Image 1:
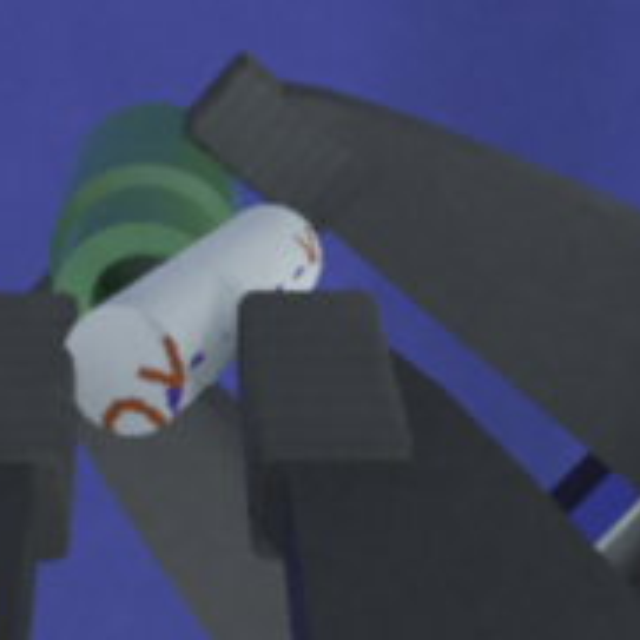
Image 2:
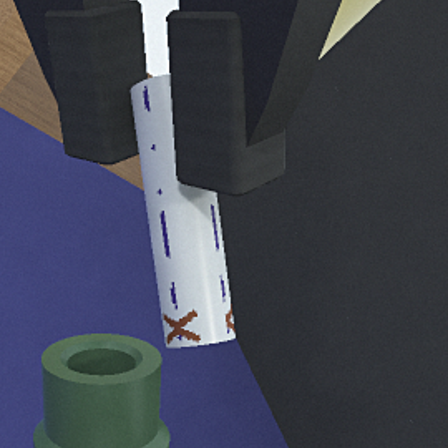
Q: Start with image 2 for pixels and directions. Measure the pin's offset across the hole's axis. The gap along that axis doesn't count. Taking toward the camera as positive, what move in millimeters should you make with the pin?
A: -3.3 mm

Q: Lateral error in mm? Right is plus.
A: 12.3 mm

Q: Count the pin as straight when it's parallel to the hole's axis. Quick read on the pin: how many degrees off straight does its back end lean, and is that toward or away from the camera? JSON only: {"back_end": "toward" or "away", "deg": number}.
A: {"back_end": "away", "deg": 19}

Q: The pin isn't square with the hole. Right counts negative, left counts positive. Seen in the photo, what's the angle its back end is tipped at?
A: 10°

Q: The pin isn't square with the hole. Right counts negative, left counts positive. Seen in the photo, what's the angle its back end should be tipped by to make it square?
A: -10°
